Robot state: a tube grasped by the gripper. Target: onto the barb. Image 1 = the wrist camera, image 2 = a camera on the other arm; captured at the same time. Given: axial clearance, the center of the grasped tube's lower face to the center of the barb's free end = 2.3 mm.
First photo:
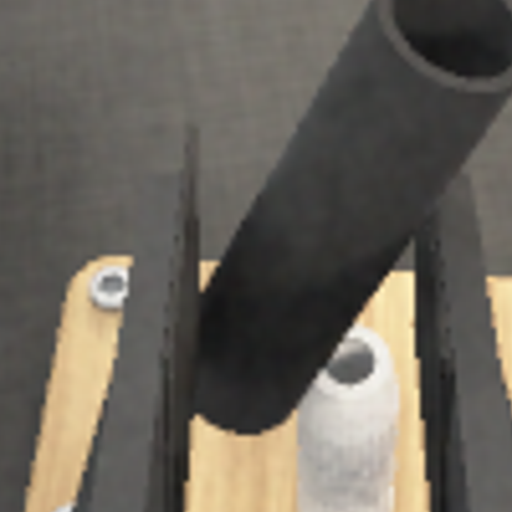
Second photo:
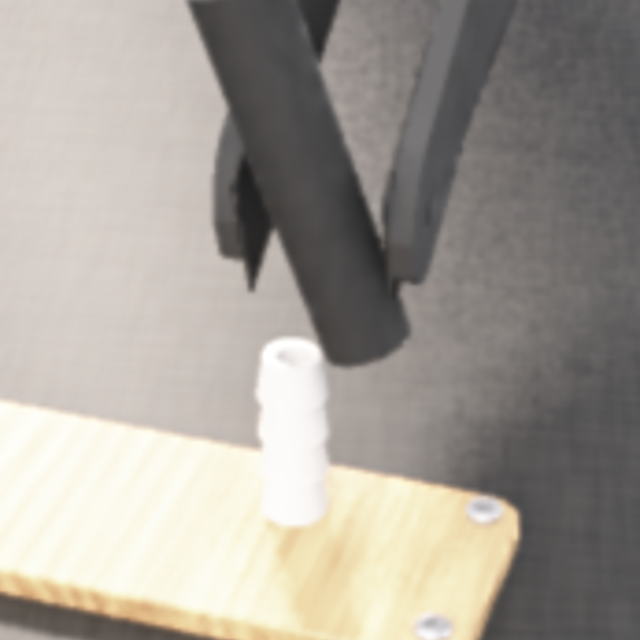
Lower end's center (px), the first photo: [236, 370]
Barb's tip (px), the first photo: [348, 360]
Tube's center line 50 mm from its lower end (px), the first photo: [437, 51]
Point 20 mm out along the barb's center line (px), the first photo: [352, 240]
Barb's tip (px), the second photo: [292, 355]
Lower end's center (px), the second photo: [368, 343]
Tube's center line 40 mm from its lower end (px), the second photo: [270, 80]
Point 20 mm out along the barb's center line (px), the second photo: [289, 230]
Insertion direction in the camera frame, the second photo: [-0.03, 0.72, 0.69]
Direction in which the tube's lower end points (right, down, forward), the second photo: [0.30, 0.74, 0.60]
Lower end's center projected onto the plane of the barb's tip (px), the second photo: [368, 357]
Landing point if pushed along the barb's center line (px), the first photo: [237, 383]

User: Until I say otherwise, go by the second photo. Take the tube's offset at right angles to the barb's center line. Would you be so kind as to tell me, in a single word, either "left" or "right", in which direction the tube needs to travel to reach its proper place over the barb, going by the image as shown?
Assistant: left

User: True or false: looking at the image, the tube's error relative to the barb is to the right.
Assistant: True

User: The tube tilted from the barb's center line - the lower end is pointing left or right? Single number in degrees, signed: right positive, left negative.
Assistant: +19

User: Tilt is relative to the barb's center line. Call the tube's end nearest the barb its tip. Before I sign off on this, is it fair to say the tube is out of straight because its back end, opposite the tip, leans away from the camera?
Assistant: Yes

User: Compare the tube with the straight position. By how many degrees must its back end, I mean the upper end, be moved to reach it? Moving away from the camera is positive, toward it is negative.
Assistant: -5°
